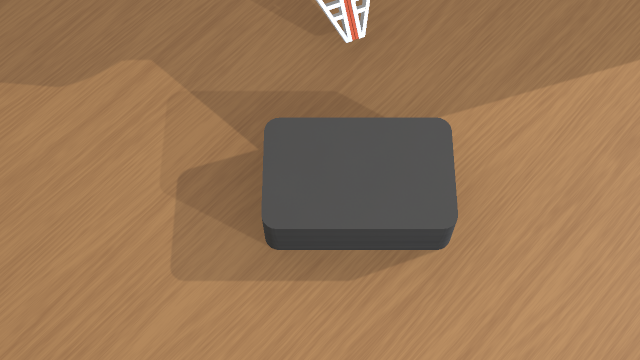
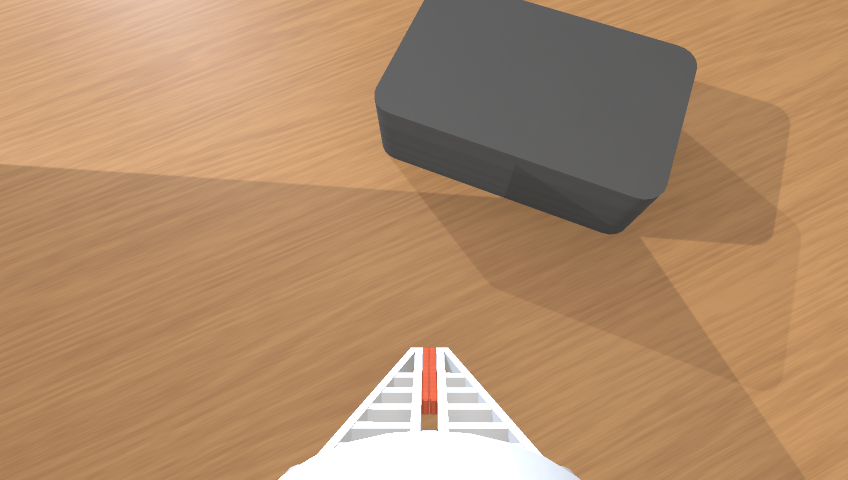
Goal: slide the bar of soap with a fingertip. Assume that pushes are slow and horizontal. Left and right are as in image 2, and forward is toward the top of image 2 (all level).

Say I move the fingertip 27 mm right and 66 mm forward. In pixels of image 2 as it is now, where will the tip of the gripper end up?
(509, 153)

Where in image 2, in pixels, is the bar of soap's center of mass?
(528, 104)

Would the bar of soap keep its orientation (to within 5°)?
Yes.

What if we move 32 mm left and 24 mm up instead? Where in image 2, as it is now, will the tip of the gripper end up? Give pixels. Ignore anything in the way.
(294, 342)
